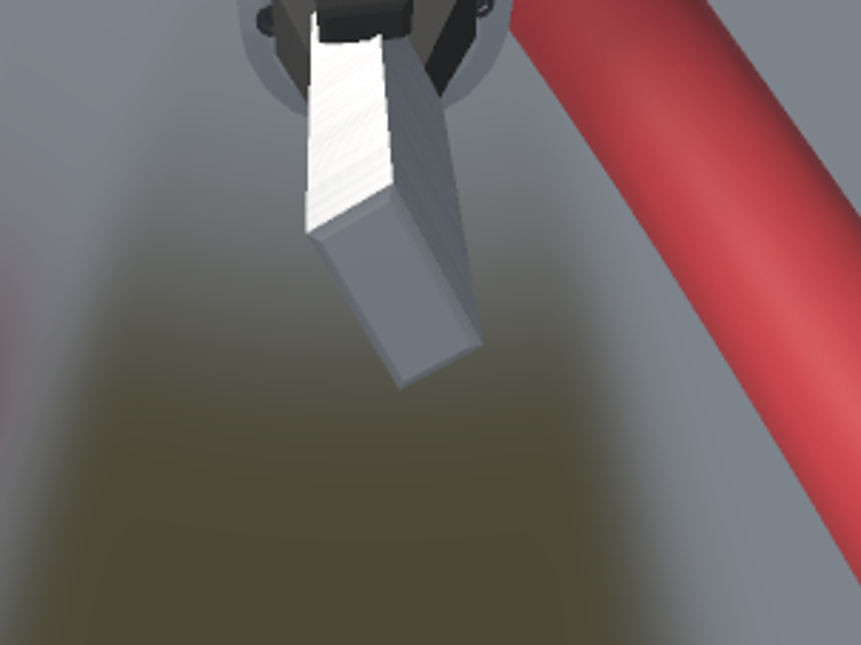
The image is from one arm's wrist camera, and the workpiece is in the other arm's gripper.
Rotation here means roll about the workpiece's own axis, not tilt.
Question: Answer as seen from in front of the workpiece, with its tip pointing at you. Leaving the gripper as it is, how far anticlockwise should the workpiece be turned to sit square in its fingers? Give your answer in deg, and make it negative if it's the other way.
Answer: -26.1

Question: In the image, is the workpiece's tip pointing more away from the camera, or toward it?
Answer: Toward
